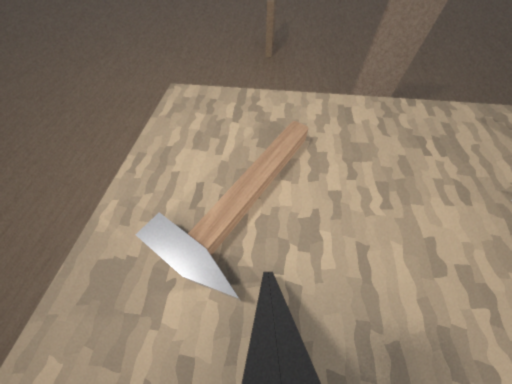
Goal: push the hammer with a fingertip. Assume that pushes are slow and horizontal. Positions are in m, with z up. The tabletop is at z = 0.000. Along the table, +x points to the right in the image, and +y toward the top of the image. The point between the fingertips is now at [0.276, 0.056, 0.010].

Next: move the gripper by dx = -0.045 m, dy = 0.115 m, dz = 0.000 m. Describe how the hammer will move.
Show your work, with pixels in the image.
The push goes from [267, 278] to [225, 170].
In the image, it goes mostly up.
The center of mass is at [194, 244].
The push's line passes right of the center of mass.
Pushing up, right of the center of mass, turns it counterclockwise.
Answer: It slides, and turns counterclockwise by about 30° (seen from above).

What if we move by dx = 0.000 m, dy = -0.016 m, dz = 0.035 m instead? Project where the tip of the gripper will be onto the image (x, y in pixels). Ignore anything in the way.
[270, 296]

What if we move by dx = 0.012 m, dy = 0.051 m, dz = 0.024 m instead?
[280, 211]

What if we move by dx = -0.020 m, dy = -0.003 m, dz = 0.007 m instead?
[243, 280]

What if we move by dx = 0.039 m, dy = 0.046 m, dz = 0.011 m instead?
[309, 222]
